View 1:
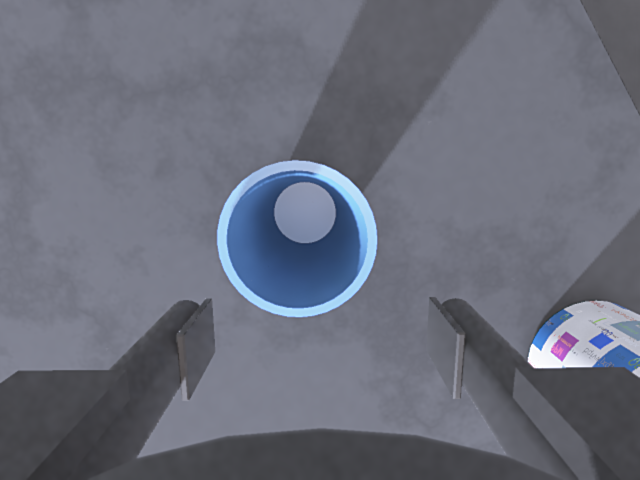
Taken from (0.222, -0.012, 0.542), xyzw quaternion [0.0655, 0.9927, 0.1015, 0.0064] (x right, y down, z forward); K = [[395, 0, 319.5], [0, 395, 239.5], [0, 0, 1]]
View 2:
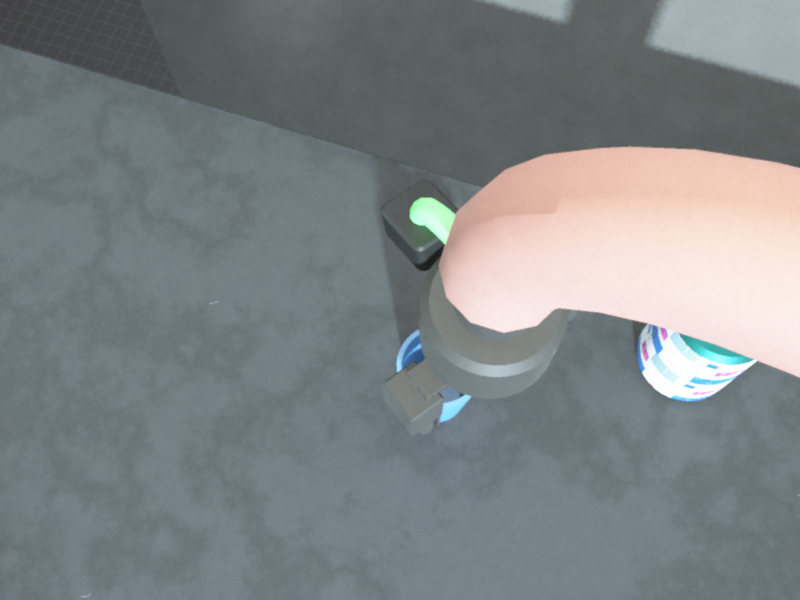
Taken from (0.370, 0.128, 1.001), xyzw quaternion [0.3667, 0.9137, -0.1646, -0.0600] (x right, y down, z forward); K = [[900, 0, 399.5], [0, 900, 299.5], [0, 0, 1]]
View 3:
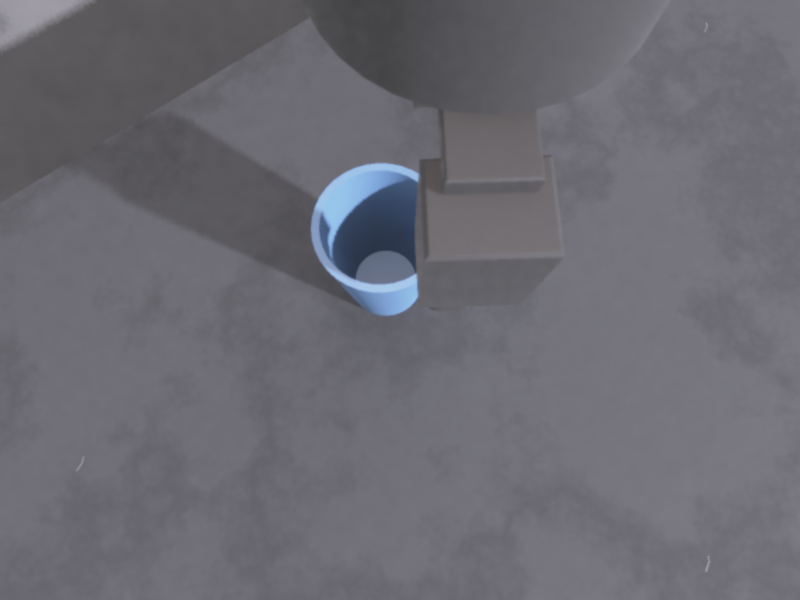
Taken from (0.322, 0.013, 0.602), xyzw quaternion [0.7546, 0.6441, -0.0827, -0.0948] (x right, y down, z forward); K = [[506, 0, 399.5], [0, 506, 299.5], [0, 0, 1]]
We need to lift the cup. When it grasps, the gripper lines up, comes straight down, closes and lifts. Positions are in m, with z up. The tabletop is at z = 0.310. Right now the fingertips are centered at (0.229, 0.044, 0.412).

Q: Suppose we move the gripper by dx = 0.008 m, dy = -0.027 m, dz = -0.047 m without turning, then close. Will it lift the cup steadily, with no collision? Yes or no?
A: Yes

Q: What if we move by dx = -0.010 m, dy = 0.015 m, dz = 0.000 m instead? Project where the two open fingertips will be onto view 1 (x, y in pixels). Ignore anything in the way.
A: (248, 360) and (457, 359)

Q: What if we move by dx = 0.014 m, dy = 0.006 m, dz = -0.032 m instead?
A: (204, 310) and (376, 309)

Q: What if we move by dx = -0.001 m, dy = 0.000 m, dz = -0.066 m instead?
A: (250, 272) and (395, 271)
